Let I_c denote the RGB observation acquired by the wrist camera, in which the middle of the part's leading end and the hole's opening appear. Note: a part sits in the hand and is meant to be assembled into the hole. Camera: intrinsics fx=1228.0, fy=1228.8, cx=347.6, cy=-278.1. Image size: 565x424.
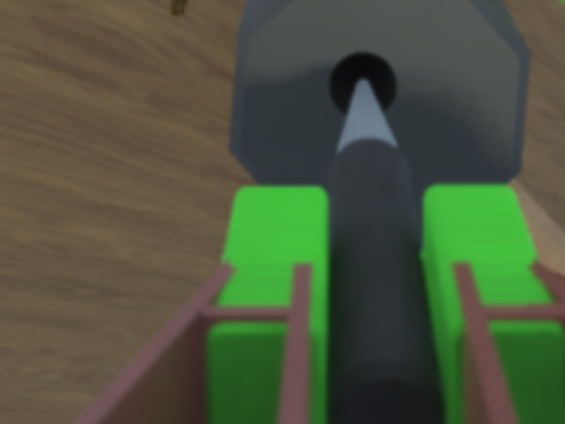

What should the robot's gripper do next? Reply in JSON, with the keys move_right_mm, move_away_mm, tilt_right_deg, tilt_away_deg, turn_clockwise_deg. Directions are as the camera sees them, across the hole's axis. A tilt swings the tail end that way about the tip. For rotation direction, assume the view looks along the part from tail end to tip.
{"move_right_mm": 0.0, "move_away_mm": 0.0, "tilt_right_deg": 0, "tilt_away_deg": 0, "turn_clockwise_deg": 0}
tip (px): (362, 86)
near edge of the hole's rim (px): (360, 51)
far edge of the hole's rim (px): (365, 119)
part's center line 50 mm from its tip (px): (372, 216)
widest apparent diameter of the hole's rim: 68 px
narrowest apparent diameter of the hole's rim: 68 px
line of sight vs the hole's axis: 17.3°
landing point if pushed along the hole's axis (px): (362, 85)
